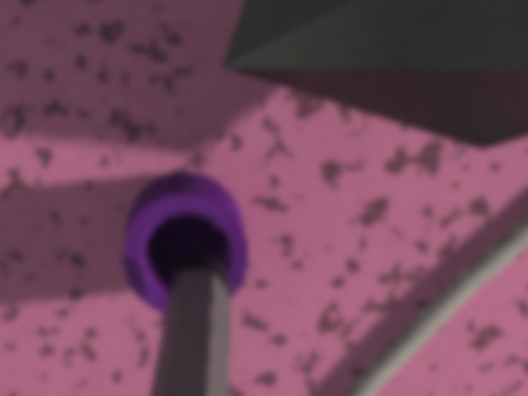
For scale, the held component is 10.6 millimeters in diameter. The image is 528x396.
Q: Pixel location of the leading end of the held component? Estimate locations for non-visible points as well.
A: [200, 281]
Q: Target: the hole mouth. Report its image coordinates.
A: [185, 256]
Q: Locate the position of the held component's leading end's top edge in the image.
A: [200, 258]
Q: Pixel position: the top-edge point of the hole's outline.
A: [185, 215]
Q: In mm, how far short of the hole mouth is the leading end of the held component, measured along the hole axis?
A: Hard to tell when looking along the axis: about 0 to 14 mm. A look from the side would settle it.
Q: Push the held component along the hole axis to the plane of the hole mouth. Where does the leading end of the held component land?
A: [200, 273]
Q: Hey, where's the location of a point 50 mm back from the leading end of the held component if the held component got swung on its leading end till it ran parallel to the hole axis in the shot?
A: [206, 361]
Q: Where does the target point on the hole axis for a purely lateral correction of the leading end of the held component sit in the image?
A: [185, 264]
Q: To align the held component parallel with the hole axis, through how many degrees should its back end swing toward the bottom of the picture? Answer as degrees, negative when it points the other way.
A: 1
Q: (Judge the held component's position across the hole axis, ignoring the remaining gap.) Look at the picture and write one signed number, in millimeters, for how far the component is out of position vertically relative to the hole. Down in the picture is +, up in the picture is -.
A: +3.1 mm
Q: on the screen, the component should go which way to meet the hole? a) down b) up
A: b
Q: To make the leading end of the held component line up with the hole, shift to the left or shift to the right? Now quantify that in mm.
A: left, 2.6 mm
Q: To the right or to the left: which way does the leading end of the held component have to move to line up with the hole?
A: left
